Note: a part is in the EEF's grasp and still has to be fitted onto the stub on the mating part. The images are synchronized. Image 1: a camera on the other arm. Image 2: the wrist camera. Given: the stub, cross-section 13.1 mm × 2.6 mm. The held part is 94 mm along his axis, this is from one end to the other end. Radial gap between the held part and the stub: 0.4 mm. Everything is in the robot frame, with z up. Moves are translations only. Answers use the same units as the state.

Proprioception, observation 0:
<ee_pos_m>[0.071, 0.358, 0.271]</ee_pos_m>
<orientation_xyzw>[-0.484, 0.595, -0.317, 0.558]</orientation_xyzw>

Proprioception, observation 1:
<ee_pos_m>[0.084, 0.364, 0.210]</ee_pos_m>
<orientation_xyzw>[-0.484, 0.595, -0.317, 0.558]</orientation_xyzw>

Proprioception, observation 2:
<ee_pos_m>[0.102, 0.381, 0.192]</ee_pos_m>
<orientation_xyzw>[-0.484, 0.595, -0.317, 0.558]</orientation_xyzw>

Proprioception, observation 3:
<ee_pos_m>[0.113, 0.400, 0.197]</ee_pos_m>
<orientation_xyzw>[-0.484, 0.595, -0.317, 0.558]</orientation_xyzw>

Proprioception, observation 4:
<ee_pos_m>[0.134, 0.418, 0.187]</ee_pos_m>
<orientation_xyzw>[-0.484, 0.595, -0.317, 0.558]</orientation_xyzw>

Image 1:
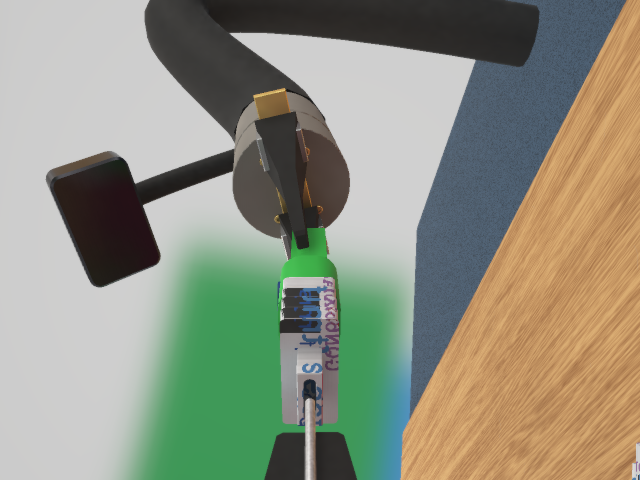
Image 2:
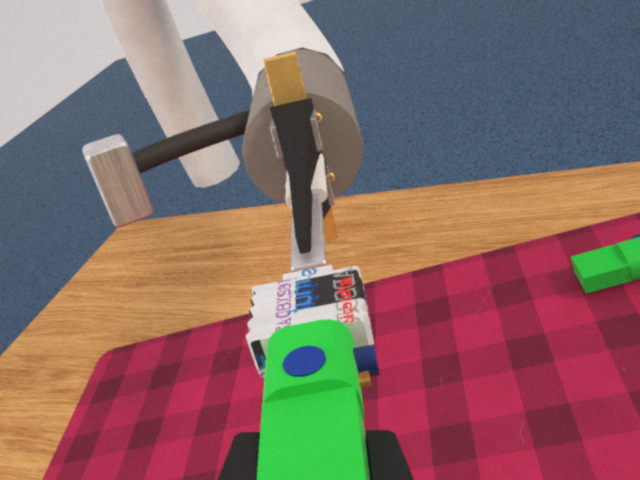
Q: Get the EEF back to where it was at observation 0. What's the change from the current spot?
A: [-0.063, -0.060, 0.084]

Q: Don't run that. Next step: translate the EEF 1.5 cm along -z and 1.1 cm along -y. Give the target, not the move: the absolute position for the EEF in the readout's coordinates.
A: [0.134, 0.407, 0.172]
